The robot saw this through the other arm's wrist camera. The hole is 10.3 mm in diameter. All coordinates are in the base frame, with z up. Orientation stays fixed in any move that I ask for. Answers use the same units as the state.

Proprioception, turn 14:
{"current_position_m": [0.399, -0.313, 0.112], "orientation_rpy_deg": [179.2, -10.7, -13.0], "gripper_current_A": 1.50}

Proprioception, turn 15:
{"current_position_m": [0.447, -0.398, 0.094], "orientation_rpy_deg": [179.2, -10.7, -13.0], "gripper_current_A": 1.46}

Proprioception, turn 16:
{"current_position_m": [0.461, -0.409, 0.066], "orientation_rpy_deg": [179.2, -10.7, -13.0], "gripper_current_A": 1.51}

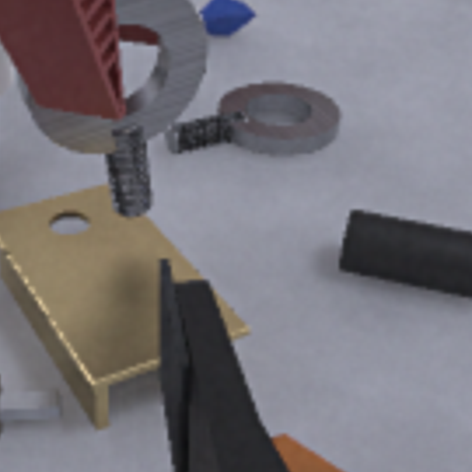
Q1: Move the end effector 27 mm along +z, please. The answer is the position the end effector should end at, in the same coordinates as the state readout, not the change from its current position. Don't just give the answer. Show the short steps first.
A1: Now at [0.461, -0.409, 0.066]
Move by [0.000, 0.000, 0.027]
x: 0.461 + 0.000 = 0.461
y: -0.409 + 0.000 = -0.409
z: 0.066 + 0.027 = 0.093
Final answer: [0.461, -0.409, 0.093]

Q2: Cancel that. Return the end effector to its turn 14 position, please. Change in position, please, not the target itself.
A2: [-0.062, 0.096, 0.046]
